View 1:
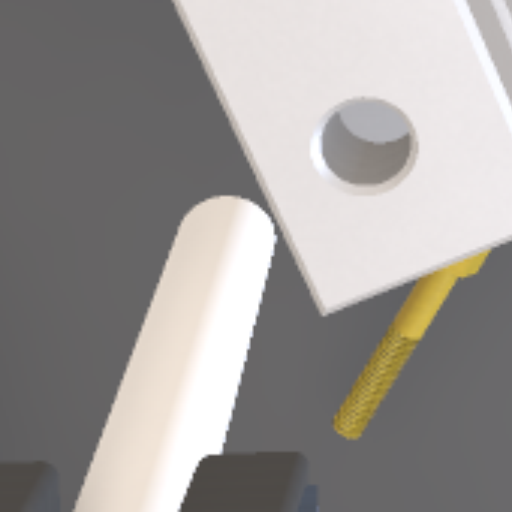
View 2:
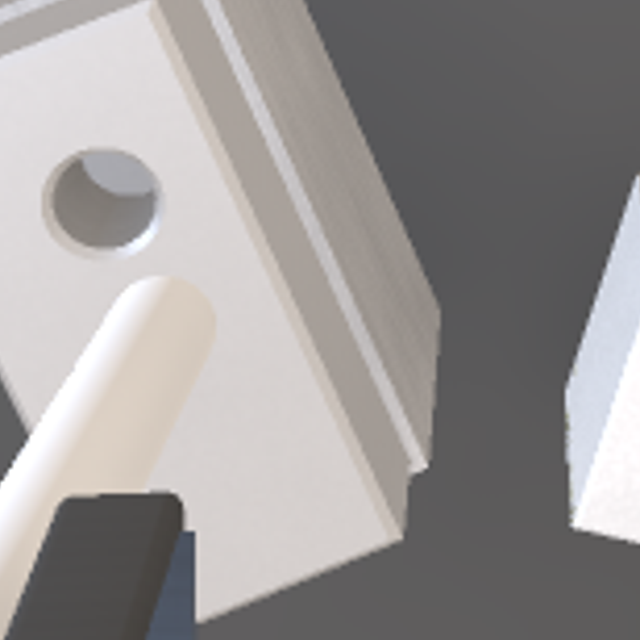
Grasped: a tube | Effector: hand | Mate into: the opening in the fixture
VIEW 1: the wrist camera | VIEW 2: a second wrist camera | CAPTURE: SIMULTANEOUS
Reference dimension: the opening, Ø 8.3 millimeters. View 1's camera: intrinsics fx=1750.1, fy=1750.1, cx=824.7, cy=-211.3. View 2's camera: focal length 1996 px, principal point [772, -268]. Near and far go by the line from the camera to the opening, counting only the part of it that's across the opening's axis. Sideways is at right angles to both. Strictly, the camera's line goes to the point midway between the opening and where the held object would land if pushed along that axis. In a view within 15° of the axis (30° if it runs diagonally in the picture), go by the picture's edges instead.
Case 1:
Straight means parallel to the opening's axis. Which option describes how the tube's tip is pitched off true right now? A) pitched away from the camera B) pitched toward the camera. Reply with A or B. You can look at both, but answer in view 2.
A
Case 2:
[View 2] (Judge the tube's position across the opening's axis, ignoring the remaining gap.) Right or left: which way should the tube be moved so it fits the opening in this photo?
left
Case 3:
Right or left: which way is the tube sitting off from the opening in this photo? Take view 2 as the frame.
right
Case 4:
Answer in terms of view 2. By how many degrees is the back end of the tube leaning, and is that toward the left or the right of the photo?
4°, toward the left.
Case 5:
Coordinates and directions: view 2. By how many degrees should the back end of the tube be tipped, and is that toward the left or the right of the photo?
4°, toward the right.
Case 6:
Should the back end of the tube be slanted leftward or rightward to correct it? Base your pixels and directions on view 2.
It should be slanted rightward.
